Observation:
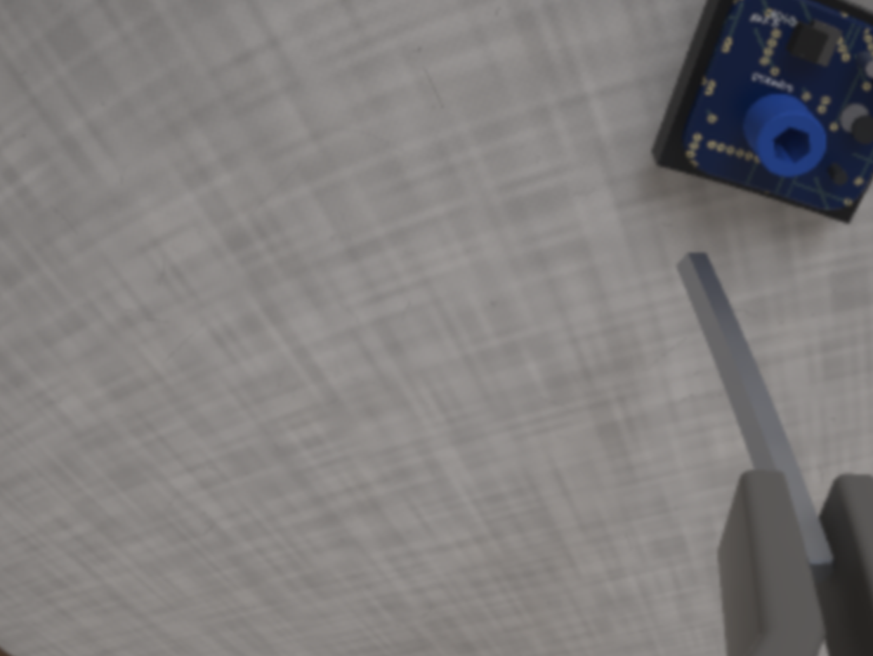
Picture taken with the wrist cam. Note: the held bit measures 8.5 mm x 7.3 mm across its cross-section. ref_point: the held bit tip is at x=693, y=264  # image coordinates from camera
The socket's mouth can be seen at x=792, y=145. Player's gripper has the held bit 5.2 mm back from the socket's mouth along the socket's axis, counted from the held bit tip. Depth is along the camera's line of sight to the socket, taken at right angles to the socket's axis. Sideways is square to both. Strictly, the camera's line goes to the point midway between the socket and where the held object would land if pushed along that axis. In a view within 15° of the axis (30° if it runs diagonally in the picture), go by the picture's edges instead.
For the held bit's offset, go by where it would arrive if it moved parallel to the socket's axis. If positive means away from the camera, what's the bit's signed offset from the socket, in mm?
+13.7 mm

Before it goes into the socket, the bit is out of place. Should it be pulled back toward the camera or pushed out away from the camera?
Pulled back

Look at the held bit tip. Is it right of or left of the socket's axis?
left

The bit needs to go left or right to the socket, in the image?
Right

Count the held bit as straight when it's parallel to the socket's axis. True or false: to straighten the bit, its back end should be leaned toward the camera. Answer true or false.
true

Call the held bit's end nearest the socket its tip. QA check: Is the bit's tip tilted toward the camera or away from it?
The tip is tilted 6.0° toward the camera.

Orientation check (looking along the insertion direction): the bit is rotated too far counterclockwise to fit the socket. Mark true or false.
True

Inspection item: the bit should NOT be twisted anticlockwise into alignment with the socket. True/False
True

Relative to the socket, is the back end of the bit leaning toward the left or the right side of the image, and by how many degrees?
Toward the right side, 2.0 degrees

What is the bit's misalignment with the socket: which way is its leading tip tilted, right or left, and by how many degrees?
Left, 2.0 degrees
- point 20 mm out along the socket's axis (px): x=822, y=188
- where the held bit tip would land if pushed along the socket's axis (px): x=689, y=252
